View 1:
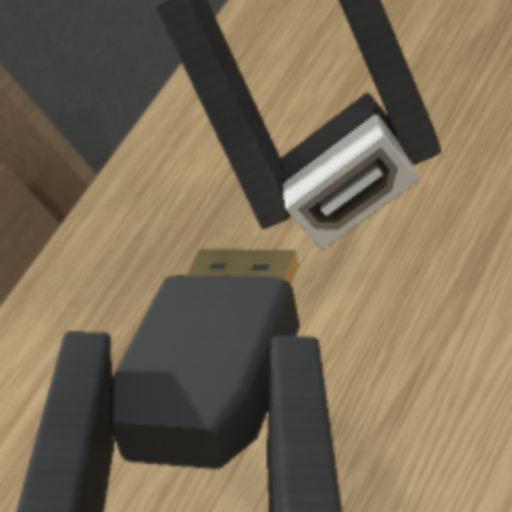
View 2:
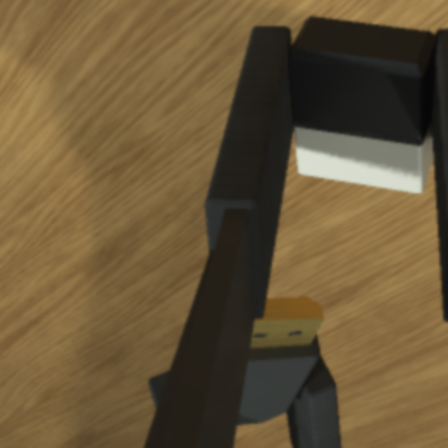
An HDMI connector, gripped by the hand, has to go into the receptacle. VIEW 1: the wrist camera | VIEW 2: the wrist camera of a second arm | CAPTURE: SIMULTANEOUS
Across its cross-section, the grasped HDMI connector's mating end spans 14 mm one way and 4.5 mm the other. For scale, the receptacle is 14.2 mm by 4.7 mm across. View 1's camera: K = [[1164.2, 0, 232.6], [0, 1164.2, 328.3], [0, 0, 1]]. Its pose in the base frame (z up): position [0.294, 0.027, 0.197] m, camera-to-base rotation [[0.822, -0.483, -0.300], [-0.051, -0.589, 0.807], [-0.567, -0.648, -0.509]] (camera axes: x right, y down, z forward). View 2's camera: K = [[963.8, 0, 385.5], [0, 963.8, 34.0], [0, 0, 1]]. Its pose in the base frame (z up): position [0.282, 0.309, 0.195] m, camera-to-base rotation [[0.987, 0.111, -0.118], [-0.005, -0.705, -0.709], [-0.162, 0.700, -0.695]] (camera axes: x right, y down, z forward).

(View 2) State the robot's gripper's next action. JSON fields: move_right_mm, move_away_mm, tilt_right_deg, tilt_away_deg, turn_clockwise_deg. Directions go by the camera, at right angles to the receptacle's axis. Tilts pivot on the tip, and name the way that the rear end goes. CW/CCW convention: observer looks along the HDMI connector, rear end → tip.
{"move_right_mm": 15.6, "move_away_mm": 5.6, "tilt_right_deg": 20, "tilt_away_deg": -8, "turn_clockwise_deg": -30}
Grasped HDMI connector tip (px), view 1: (250, 261)
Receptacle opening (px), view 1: (351, 194)
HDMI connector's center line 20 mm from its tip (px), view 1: (207, 355)
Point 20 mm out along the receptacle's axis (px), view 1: (364, 245)
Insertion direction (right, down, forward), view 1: [0.00, -0.47, 0.88]
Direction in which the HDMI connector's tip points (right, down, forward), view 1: [0.28, -0.64, 0.71]
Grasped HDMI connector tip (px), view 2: (282, 308)
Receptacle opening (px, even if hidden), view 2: (367, 162)
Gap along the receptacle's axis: 26.2 mm
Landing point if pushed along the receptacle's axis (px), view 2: (267, 198)
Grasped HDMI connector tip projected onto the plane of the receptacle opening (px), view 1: (248, 192)

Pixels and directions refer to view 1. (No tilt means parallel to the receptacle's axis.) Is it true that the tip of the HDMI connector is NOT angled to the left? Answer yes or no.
yes

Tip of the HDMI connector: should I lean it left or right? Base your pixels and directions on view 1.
Left.
